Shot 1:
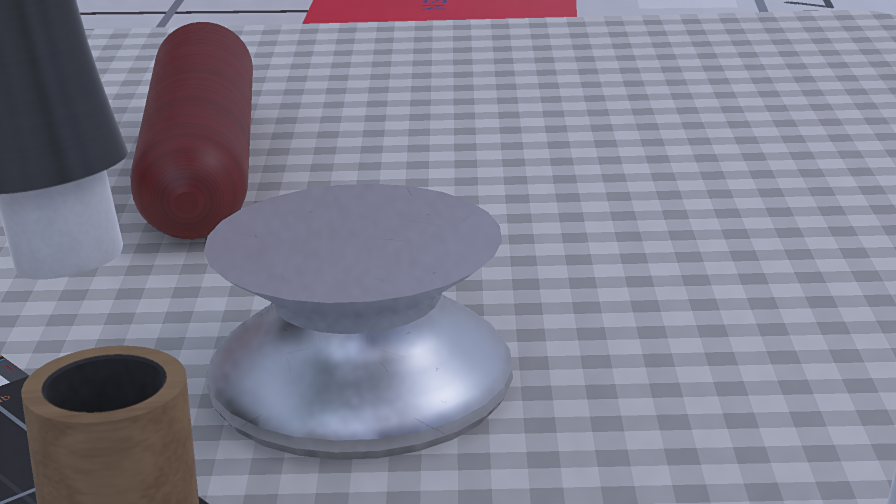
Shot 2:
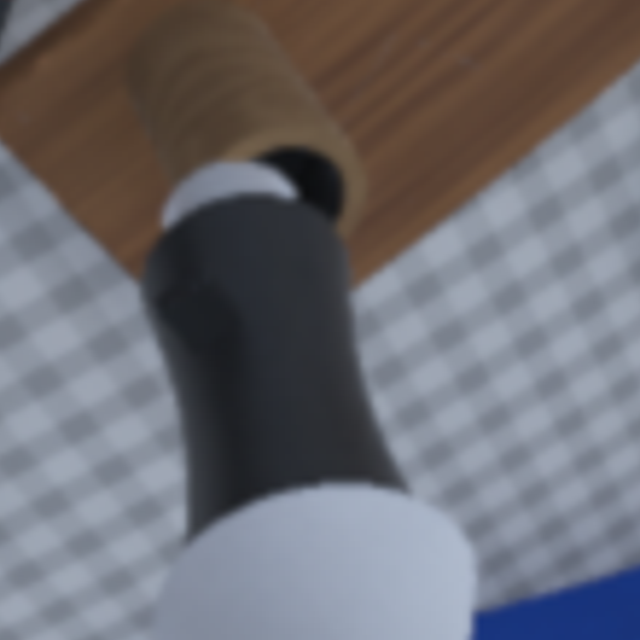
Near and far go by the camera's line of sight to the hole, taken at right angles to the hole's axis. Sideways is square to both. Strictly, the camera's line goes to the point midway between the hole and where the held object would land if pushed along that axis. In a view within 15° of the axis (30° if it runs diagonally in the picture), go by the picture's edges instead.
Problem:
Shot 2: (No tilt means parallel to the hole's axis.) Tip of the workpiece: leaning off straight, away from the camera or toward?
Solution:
Away
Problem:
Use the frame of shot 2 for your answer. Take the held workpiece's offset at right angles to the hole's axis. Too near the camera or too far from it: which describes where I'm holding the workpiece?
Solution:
Too near the camera.
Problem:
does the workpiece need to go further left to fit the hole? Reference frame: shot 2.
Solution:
no
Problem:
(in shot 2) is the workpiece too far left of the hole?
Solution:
yes
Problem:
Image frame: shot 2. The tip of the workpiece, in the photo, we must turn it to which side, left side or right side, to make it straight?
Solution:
left
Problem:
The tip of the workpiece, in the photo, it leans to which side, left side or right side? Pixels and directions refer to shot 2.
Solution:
right
